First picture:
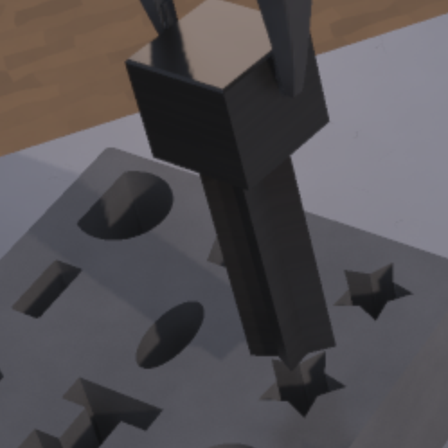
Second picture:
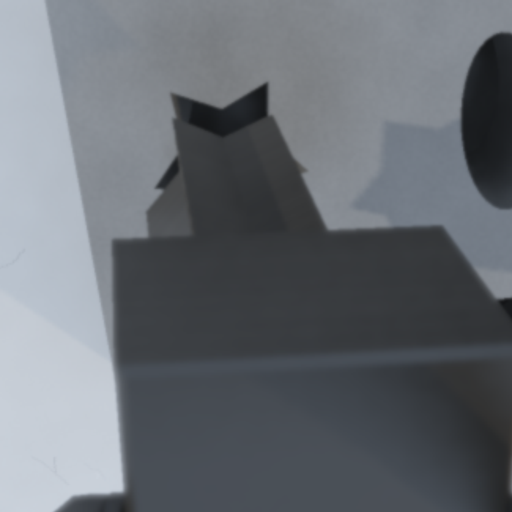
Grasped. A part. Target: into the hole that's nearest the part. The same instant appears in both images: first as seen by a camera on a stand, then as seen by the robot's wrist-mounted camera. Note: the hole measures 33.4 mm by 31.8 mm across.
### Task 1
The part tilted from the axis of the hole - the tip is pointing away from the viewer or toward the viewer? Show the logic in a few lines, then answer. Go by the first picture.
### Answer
If it were straight, the part would be seen about 43° from end-on
It's seen about 50° from end-on
Its tail end leans 50 - 43 = 7° away from the viewer, so its tip points toward the viewer
=> Toward
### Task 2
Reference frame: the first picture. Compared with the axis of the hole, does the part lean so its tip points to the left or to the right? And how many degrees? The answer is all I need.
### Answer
Right, 1 degree
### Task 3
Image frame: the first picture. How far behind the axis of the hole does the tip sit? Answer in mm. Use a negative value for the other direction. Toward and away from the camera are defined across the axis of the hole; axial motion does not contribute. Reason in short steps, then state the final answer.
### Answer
Tip at (294, 341), hole at (301, 382)
Gap along the axis ≈ 22.1 mm
Pushed straight in, it lands at (303, 381)
Its miss has a component of 0.7 px away from the viewer
Scale that way ≈ 2.0 px/mm
Offset = 0.7 / 2.0 = 0.4 mm
=> 0.4
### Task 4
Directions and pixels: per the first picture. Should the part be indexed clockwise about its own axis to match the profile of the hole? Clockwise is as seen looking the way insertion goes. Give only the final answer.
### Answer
No
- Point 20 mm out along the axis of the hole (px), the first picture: (292, 346)
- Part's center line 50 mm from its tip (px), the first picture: (266, 233)
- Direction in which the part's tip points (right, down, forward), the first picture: [0.11, 0.73, 0.67]
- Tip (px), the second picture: (224, 183)
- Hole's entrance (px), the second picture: (228, 154)
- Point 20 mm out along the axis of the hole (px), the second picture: (226, 176)
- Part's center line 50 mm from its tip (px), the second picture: (250, 275)
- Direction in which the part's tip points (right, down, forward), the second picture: [-0.15, -0.48, 0.86]
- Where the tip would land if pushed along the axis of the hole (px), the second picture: (226, 159)
